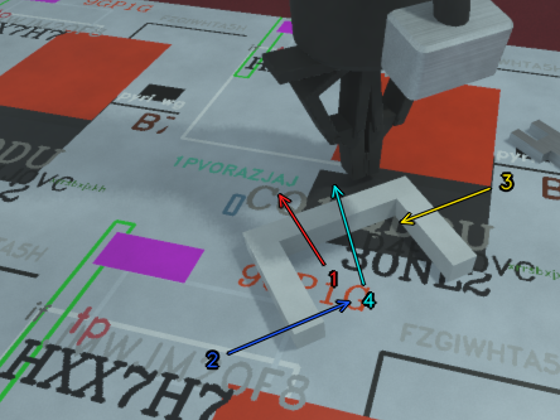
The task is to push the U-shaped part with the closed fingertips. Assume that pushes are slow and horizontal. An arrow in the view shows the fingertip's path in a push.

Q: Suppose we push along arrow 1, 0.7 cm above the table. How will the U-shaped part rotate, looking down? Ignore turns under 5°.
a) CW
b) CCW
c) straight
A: a
